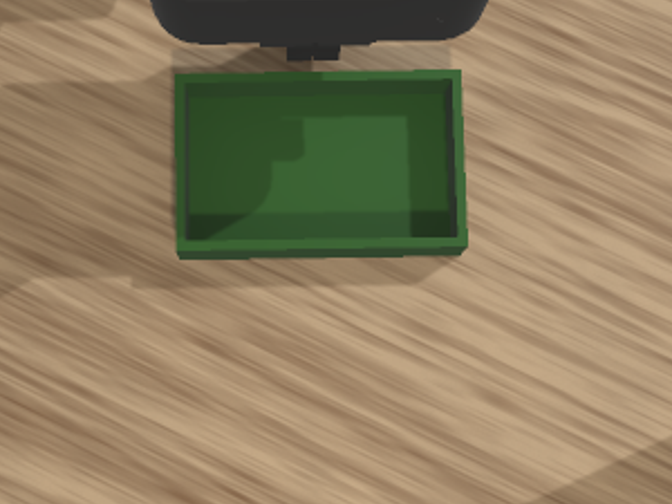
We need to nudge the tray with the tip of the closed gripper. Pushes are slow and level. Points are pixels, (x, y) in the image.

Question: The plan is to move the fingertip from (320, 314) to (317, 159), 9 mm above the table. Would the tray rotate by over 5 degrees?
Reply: No

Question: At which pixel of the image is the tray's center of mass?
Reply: (318, 168)

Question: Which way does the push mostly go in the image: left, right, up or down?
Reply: up
